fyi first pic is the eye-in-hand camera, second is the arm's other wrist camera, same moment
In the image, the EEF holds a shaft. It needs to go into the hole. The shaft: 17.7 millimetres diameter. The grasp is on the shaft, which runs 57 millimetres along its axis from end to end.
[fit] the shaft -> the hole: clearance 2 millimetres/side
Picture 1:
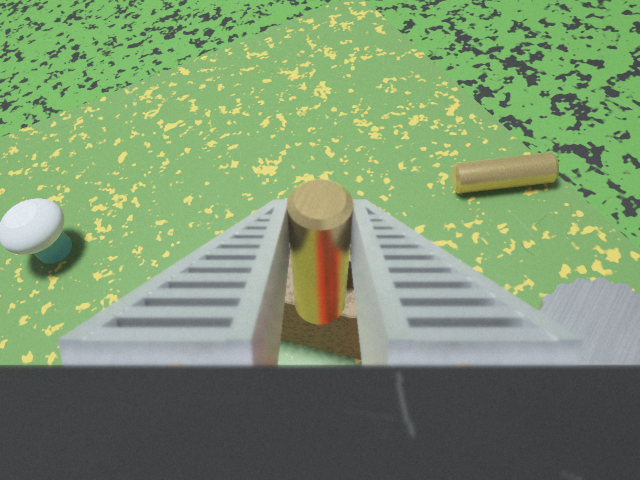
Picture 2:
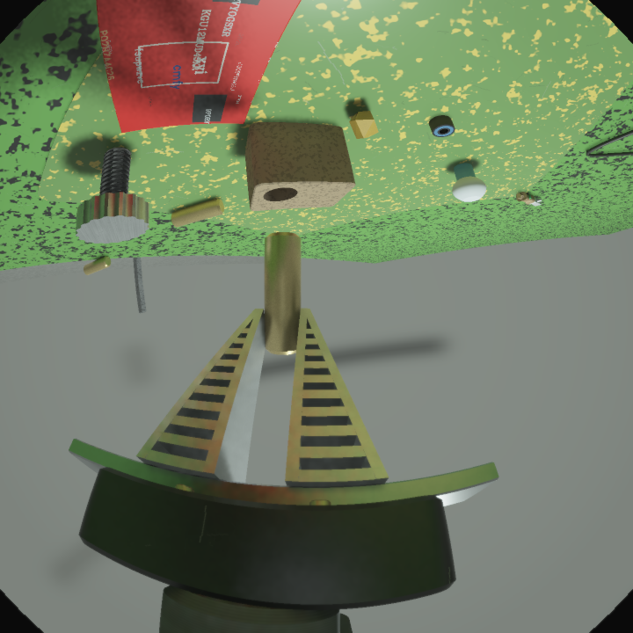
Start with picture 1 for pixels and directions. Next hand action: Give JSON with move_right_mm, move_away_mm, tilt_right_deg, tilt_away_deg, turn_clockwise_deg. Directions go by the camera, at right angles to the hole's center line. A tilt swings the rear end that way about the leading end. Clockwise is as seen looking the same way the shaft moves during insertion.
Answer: {"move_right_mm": 8.2, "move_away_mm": 30.9, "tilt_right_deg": -9, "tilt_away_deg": 1, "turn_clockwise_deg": 0}
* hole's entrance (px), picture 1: (334, 277)
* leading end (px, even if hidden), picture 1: (319, 304)
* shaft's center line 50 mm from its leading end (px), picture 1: (319, 214)
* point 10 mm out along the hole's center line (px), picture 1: (331, 265)
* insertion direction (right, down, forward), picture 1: [0.15, 0.57, 0.80]
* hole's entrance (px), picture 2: (280, 194)
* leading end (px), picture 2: (282, 235)
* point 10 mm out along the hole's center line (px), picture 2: (282, 209)
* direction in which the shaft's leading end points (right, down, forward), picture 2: [0.00, -1.00, -0.09]
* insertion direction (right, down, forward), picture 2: [-0.15, -0.99, -0.08]
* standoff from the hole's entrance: 35.1 mm
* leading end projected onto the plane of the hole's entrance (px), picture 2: (274, 172)
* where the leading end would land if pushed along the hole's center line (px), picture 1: (332, 345)
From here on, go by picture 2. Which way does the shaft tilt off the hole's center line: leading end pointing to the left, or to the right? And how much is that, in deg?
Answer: right, 8.5 degrees
